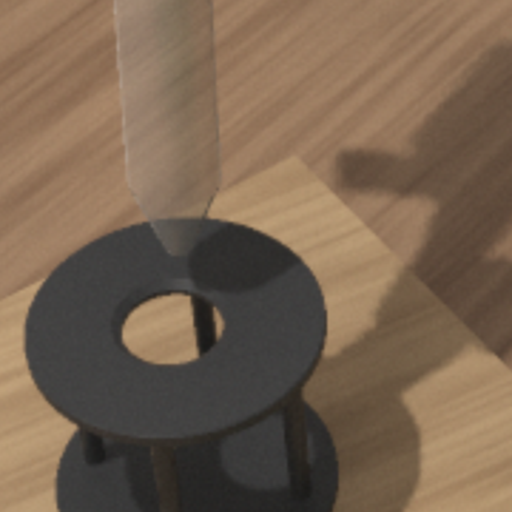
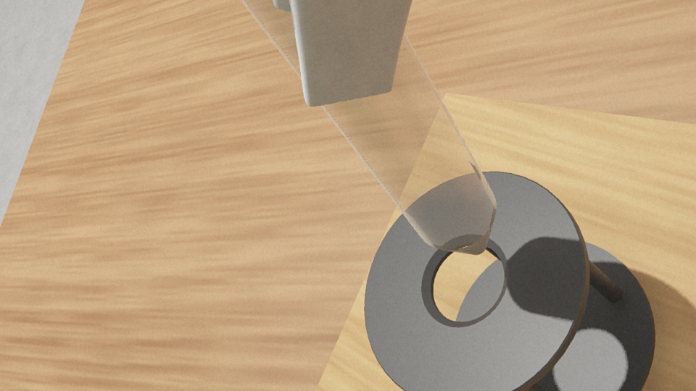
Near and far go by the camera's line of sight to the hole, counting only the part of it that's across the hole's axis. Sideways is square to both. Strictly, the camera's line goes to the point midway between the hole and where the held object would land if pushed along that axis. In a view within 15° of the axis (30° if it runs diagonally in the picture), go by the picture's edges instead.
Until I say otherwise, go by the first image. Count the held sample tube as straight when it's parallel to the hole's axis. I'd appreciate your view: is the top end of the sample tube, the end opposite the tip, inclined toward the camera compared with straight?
No
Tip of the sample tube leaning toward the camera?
Yes
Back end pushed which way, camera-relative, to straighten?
Toward the camera.
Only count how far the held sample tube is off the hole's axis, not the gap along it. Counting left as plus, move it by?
4 mm
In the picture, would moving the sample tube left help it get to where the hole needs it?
Yes
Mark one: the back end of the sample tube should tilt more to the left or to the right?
left
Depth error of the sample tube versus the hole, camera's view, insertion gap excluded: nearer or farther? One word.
farther
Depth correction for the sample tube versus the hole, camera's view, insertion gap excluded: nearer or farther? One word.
nearer
